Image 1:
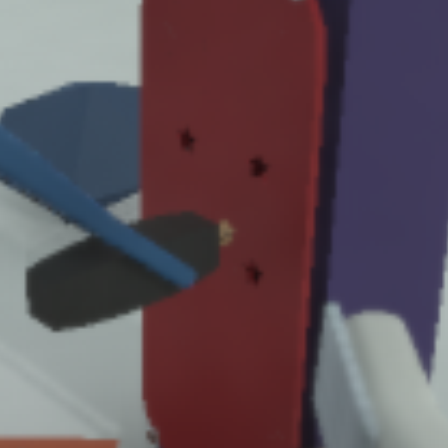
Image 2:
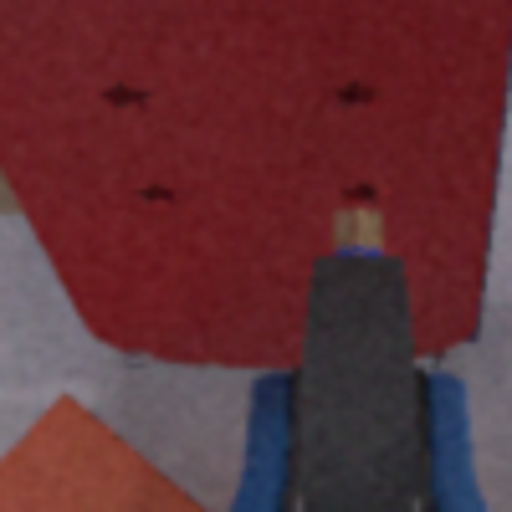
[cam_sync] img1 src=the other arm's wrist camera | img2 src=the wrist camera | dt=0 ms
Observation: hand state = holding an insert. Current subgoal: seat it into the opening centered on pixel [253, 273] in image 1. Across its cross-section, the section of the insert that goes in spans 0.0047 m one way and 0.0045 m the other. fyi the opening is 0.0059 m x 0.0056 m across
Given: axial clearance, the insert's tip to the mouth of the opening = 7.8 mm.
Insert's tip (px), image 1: (227, 231)
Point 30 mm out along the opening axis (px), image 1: (143, 313)
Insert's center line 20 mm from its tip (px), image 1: (152, 259)
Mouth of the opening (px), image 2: (361, 193)
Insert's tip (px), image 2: (358, 216)
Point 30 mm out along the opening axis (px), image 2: (360, 455)
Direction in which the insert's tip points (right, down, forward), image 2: [0.00, -0.95, 0.31]
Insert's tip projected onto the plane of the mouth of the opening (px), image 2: (358, 147)
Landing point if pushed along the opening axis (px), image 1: (255, 221)

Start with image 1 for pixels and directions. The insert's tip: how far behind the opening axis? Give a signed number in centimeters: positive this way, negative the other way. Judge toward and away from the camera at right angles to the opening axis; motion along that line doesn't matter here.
-0.62

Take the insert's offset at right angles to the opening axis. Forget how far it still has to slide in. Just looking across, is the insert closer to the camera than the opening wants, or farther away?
closer

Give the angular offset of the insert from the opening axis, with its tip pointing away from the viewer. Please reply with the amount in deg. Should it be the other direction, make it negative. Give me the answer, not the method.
-1

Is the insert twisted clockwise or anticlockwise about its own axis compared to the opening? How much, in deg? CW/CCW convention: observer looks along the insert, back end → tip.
Hard to tell from this view: somewhere between 9° clockwise and 35° anticlockwise. A closer look or another angle would help.
